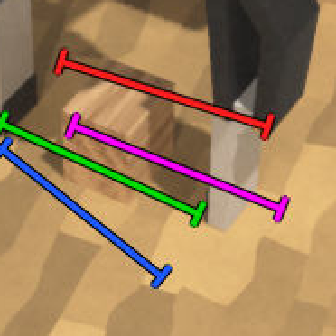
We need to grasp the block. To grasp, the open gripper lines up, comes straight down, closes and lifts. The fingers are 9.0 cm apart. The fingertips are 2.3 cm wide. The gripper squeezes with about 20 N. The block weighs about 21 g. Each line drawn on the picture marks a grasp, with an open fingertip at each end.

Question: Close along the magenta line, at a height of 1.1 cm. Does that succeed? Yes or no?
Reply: Yes
